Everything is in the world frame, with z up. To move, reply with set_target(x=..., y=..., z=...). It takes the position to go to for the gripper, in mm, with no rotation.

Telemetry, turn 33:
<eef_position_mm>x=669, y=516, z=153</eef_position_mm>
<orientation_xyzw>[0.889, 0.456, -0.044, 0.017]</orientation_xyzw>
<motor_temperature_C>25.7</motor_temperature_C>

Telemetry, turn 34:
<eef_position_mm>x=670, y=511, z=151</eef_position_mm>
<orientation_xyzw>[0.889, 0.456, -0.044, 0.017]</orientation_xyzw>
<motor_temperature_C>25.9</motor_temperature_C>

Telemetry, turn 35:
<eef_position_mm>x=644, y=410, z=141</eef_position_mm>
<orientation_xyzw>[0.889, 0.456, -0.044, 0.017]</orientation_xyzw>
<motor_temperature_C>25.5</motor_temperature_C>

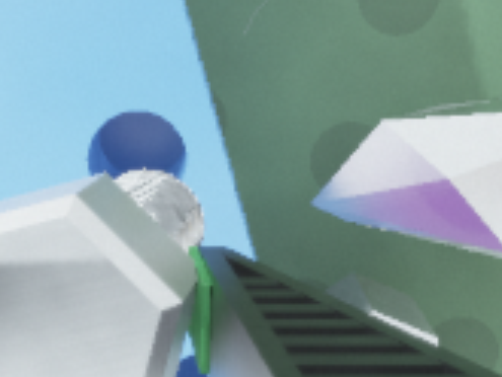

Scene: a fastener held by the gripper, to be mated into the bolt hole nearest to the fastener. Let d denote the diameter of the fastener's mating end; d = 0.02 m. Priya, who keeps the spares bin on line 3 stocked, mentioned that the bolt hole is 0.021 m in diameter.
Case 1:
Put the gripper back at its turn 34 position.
set_target(x=670, y=511, z=151)
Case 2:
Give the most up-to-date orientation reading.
[0.889, 0.456, -0.044, 0.017]
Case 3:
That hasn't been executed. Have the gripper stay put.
set_target(x=644, y=410, z=141)
